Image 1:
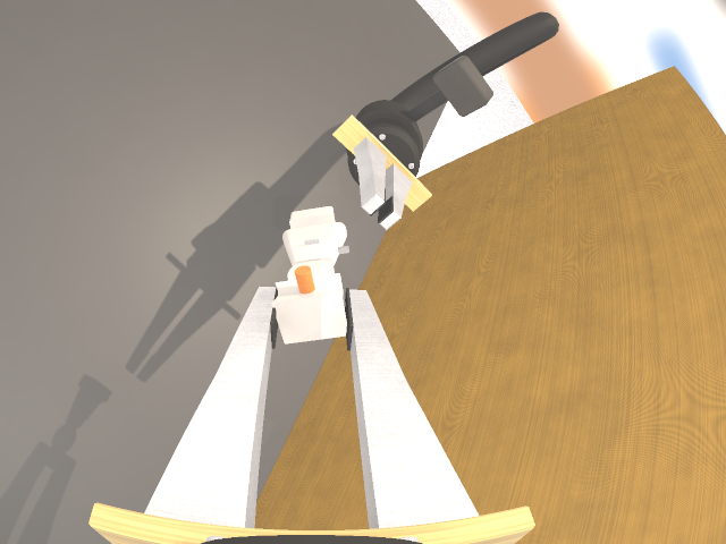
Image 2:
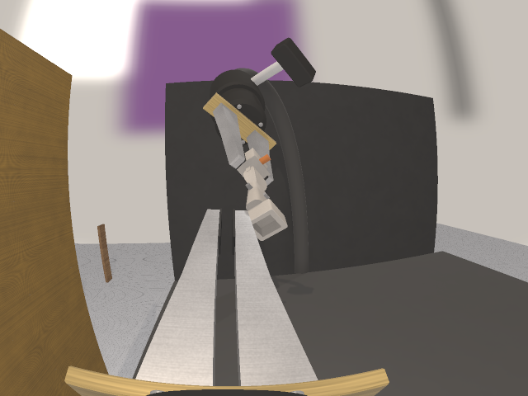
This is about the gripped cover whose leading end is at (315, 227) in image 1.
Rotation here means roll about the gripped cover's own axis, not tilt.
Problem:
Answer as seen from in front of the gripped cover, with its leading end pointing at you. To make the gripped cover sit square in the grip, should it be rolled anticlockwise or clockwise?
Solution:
anticlockwise
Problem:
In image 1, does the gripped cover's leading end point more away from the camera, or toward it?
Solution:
away
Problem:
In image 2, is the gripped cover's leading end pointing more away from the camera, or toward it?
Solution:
toward
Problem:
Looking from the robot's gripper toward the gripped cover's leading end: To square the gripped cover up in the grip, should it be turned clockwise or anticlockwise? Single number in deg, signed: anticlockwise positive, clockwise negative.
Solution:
-12
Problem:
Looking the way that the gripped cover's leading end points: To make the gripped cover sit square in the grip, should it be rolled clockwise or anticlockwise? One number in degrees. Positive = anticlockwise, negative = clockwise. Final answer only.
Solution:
-12
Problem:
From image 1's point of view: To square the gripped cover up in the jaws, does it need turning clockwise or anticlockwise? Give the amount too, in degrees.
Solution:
12° clockwise
